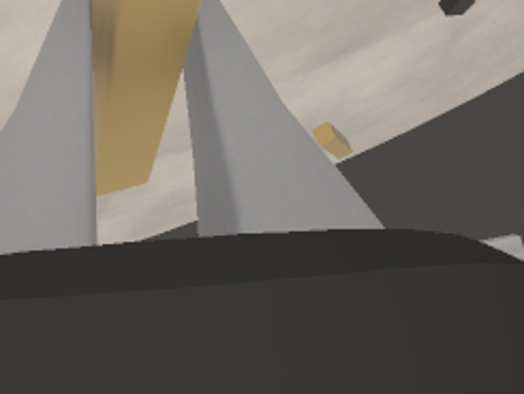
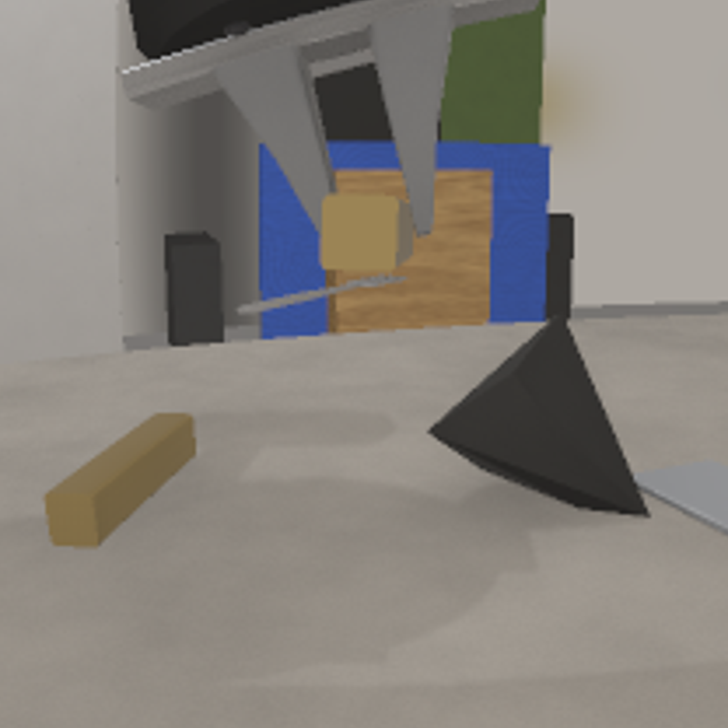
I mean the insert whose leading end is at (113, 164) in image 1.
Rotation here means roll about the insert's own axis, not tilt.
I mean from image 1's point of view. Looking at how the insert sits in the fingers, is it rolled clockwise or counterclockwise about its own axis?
counterclockwise
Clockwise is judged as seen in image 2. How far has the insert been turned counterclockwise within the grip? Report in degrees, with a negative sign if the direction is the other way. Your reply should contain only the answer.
-16
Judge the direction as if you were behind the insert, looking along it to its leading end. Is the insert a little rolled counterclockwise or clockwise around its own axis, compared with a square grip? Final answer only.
counterclockwise
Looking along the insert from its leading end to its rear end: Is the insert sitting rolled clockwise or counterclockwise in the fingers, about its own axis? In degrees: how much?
clockwise, 16°
